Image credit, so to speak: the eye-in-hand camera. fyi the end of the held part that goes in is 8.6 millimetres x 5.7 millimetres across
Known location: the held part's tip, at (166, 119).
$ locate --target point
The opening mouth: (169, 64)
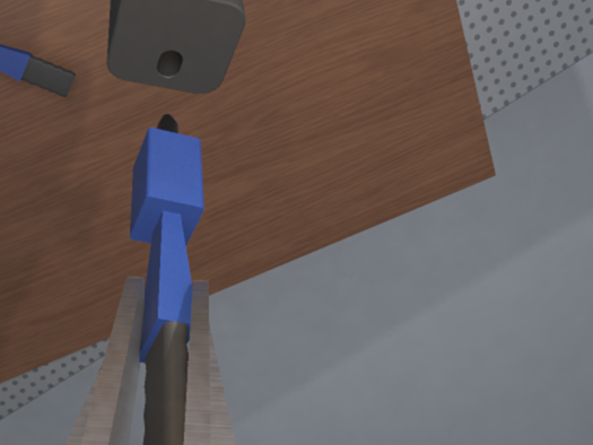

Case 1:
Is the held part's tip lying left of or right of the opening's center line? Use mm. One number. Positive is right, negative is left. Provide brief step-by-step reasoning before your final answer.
Leading end at (166, 119), opening at (169, 64)
Gap along the axis ≈ 21.6 mm
Pushed straight in, it lands at (164, 70)
Its miss has a component of 5.0 px left
Scale that way ≈ 3.39 px/mm
Offset = 5.0 / 3.39 = 1.5 mm
=> -1.5
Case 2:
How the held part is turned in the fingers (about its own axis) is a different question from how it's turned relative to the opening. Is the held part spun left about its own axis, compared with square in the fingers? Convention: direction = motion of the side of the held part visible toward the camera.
no
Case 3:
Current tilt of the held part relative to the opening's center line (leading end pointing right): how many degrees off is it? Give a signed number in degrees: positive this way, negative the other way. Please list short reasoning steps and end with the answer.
Leading end at (166, 119)
50 mm back along its center line: (166, 263)
If it were straight, that would be at (170, 269)
The difference has a component of 4.4 px left
At about 4.42 px/mm, that's 4.4 / 4.42 = 1.0 mm
Its tail end leans asin(1.0 / 50) = 1° that way, so its leading end points right
=> 1
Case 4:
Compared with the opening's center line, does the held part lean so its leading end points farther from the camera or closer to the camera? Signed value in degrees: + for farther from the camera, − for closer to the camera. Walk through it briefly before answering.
Leading end at (166, 119)
50 mm back along its center line: (166, 263)
If it were straight, that would be at (170, 269)
The difference has a component of 5.7 px closer to the camera
At about 2.59 px/mm, that's 5.7 / 2.59 = 2.2 mm
Its tail end leans asin(2.2 / 50) = 3° that way, so its leading end points farther from the camera
=> 3
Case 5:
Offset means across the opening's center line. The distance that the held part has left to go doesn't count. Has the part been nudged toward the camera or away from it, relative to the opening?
Away from it
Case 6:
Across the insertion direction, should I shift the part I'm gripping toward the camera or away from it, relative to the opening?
I should shift it toward the camera.
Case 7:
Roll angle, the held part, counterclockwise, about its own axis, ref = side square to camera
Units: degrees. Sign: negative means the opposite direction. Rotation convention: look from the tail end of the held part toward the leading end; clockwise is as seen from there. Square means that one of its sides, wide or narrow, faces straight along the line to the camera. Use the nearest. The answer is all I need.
-17
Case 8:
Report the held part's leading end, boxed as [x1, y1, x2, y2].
[160, 113, 172, 125]
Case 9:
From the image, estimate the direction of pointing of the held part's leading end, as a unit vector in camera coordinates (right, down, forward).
[-0.03, -0.69, 0.72]
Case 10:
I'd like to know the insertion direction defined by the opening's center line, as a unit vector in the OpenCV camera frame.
[-0.05, -0.72, 0.69]
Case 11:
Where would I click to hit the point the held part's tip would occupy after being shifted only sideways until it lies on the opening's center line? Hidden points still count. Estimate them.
(171, 113)
